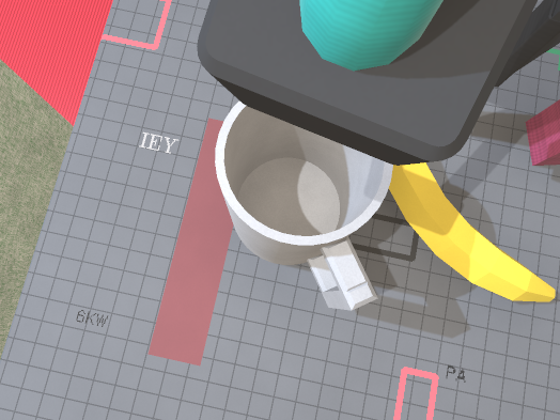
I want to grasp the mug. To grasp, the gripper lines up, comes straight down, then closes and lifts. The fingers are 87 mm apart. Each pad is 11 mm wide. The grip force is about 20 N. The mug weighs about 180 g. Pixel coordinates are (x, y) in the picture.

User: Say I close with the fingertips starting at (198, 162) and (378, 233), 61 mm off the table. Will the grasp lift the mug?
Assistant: Yes
